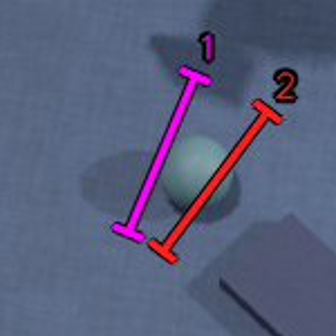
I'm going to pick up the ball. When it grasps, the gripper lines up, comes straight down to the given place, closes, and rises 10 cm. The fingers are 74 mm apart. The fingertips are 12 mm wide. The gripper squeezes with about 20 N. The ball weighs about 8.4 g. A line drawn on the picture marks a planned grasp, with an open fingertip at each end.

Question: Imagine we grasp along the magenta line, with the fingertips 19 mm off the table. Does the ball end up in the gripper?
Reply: No
